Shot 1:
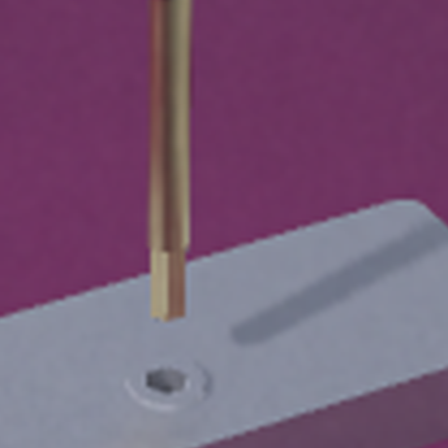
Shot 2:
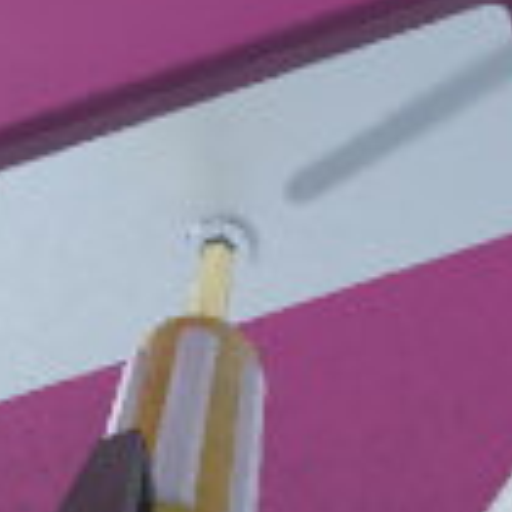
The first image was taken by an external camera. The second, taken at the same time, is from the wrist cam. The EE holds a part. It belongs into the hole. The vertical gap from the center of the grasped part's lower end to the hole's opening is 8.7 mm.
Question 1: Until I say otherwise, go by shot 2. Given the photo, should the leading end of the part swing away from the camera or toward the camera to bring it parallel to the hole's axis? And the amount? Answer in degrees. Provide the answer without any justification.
4.2 deg toward
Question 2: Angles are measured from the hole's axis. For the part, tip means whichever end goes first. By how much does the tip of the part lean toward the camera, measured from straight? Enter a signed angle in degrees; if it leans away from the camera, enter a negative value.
-4.2°
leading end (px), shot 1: (167, 312)
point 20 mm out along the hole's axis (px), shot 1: (178, 247)
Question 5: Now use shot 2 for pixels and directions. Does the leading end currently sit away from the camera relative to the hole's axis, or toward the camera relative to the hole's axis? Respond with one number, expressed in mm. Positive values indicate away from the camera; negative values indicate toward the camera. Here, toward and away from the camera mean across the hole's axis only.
-2.4
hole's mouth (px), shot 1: (167, 380)
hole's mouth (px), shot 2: (218, 252)
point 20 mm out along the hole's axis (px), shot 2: (217, 305)
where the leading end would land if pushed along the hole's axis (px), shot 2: (217, 236)
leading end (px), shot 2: (217, 258)
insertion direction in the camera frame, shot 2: [0.03, -0.26, 0.96]
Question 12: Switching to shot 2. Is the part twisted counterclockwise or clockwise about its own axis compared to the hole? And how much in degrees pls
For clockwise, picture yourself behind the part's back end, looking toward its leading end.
Unclear from this view: probably between 31.0 deg clockwise and 6.0 deg counterclockwise. A closer look or another angle would help.
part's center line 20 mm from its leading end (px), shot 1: (168, 169)
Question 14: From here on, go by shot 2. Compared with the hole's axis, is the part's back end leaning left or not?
yes
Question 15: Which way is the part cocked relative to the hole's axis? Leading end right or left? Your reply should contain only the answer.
right
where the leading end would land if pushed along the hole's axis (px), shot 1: (163, 368)
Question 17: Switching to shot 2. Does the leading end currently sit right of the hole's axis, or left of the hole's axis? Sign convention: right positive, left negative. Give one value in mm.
-0.1
